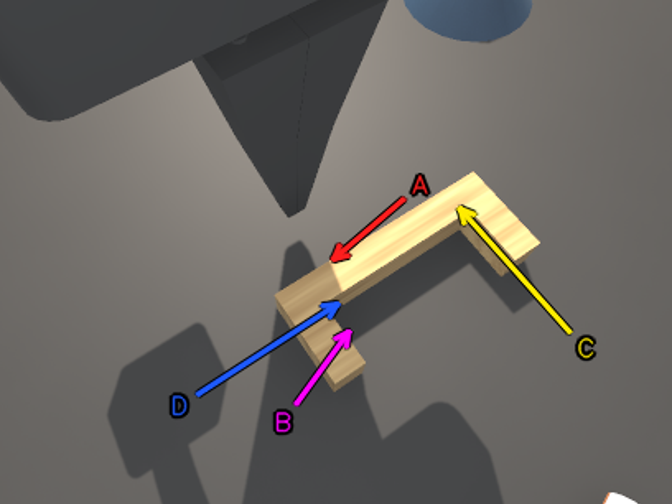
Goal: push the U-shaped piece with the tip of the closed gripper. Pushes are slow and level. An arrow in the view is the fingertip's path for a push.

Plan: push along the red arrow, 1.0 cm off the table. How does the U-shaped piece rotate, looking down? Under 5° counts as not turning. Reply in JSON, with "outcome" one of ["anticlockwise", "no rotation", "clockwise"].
{"outcome": "no rotation"}
